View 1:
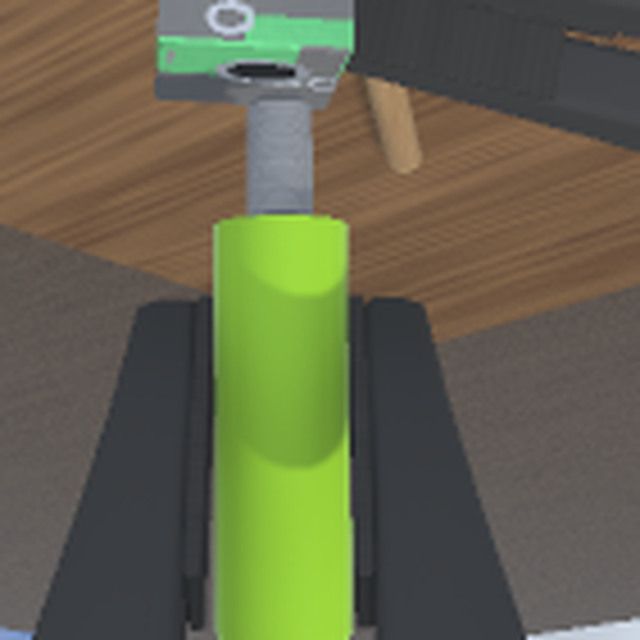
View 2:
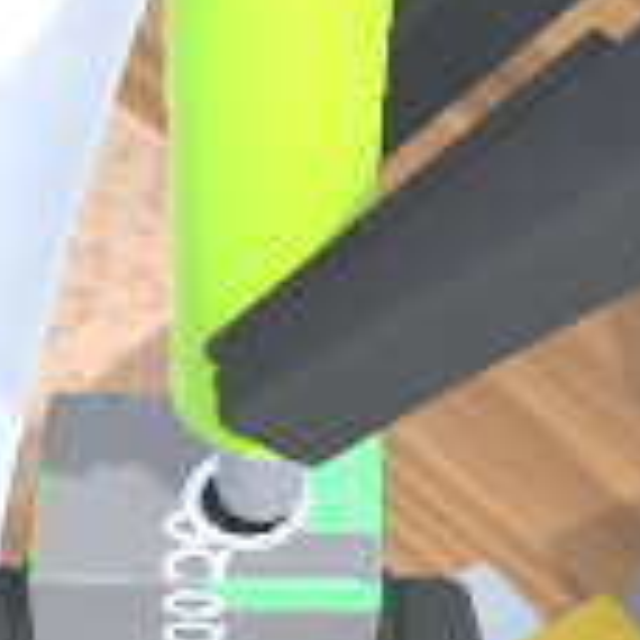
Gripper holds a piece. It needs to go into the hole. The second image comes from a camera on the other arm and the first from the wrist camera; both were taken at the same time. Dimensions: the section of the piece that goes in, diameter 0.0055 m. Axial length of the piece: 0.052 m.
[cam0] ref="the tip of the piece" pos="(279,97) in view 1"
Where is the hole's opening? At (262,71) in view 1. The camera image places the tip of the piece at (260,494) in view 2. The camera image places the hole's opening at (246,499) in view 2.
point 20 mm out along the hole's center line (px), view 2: (251,280)

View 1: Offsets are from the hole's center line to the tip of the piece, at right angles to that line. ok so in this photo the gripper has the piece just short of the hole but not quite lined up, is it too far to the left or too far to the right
too far to the right

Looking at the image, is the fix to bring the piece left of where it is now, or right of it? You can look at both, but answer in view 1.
The fix is to bring it left.

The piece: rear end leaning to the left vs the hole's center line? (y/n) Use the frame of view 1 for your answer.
no

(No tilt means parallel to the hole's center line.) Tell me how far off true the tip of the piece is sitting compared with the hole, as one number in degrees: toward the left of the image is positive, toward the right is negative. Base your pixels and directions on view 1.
3°
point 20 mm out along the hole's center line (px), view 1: (251,304)
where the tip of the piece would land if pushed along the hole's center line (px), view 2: (259,517)
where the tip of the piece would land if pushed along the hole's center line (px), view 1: (280,70)
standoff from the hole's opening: 2.4 mm
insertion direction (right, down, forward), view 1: [0.04, -0.98, 0.21]
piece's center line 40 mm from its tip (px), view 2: (277,14)

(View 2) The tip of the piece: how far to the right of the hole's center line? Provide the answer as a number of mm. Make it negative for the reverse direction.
0.9
